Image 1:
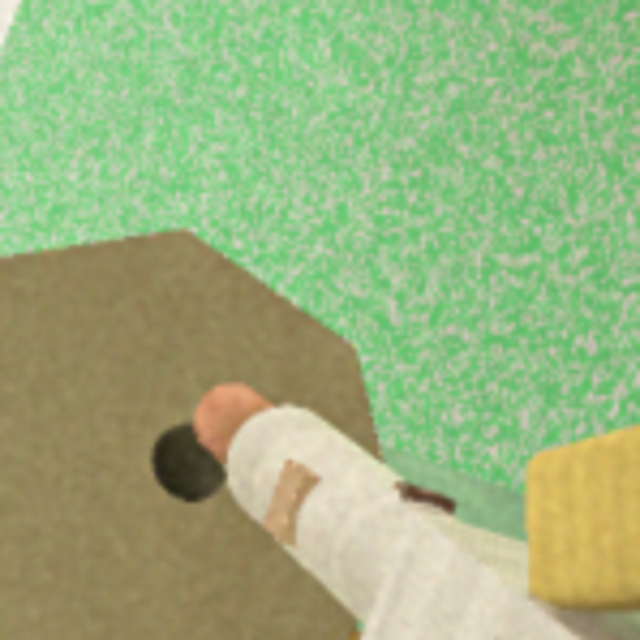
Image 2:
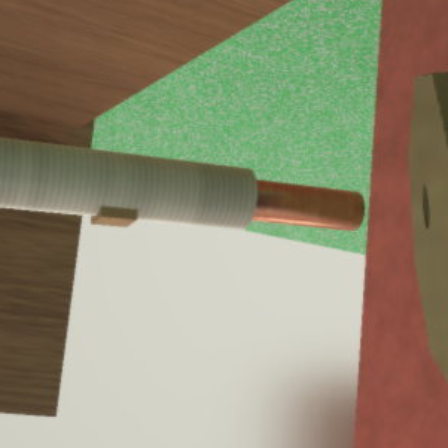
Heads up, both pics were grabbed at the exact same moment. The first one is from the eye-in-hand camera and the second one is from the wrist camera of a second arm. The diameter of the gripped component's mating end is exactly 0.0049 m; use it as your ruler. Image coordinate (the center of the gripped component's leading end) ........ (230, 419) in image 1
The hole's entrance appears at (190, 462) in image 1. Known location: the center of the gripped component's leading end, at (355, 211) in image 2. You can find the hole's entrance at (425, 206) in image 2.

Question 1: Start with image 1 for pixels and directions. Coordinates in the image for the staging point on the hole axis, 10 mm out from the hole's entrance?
(230, 426)
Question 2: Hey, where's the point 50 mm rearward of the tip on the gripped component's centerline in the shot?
(454, 609)
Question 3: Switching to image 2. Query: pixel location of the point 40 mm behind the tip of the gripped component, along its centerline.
(23, 174)
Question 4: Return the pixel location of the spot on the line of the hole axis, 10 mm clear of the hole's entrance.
(345, 212)
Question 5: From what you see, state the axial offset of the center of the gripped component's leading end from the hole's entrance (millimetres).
8.6 mm
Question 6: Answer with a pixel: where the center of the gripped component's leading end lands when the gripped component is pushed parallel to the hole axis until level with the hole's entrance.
(424, 206)
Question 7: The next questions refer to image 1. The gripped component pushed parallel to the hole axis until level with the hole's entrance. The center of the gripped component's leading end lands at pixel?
(195, 451)
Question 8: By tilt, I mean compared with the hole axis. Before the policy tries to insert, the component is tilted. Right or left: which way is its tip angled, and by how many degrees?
Right, 2 degrees
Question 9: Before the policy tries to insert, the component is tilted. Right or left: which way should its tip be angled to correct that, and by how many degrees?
Left, 2 degrees
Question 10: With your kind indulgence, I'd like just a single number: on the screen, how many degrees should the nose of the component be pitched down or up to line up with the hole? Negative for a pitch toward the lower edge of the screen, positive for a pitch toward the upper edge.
-26°
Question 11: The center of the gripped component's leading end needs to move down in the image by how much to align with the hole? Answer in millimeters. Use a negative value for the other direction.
+0.8
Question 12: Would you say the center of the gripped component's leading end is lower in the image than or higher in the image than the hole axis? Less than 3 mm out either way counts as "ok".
ok
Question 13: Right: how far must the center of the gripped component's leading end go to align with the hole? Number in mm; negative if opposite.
-0.4
